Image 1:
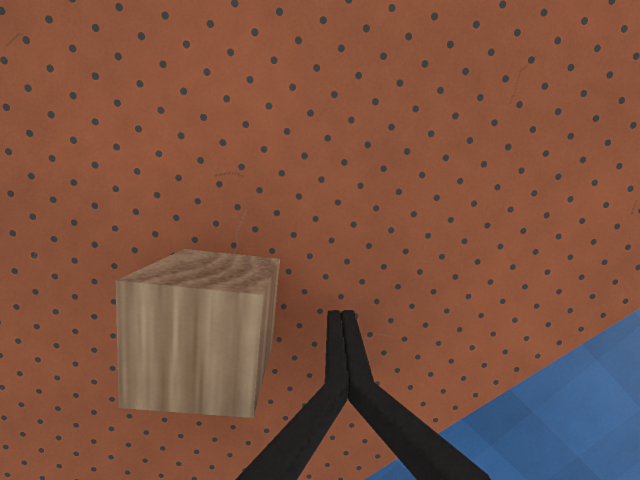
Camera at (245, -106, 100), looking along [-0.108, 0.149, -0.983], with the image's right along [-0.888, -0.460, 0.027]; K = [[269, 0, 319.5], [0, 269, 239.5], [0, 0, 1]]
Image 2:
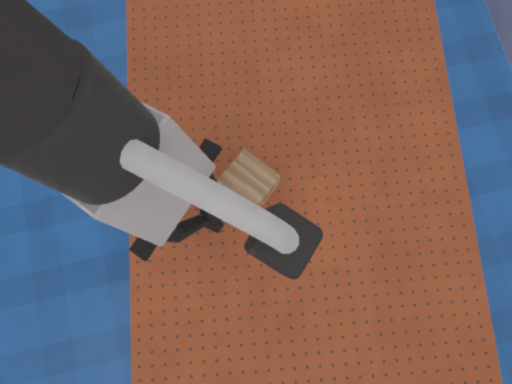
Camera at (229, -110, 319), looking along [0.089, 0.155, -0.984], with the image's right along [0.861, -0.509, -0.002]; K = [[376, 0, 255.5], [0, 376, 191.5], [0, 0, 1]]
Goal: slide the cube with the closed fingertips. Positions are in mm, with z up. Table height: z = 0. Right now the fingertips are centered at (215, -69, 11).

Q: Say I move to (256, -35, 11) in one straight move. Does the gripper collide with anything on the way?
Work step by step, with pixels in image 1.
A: Path of the gripper's tip: (340, 320) to (195, 351)
Height above the table: 11 mm to 11 mm
After 15 mm, a finger hits the cube at (252, 417).
Answer: Yes

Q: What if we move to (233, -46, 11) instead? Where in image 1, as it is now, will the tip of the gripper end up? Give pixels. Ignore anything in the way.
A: (266, 353)

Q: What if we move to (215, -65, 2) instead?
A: (332, 319)
